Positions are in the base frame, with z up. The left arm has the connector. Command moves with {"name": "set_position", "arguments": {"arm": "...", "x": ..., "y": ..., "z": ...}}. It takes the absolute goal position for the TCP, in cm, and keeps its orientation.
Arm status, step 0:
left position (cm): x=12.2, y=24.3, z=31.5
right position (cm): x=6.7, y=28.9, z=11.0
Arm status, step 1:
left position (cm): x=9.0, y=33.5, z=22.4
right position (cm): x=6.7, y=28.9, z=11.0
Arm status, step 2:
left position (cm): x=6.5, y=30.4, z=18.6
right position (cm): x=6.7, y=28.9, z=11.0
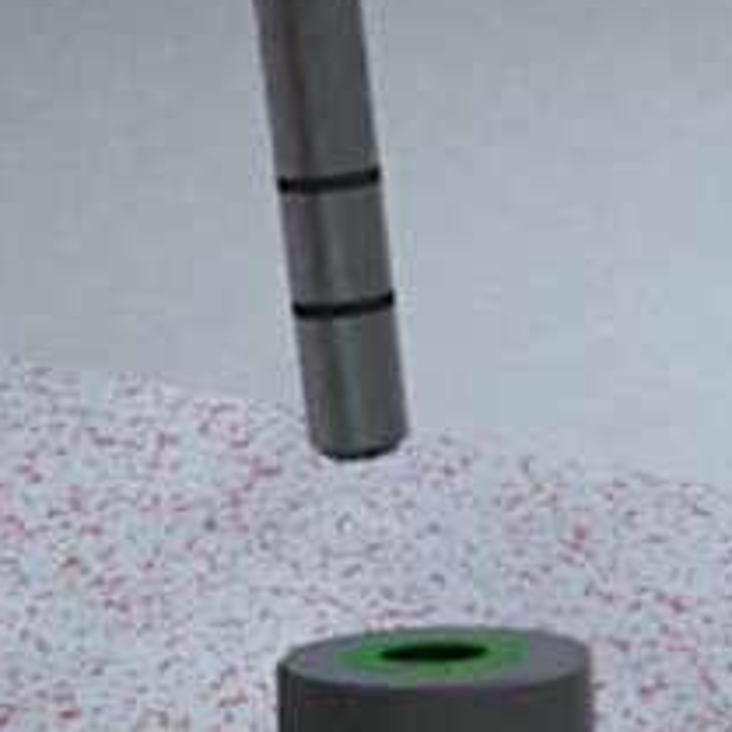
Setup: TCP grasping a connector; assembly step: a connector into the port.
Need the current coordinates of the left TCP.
x=6.5, y=30.4, z=18.6
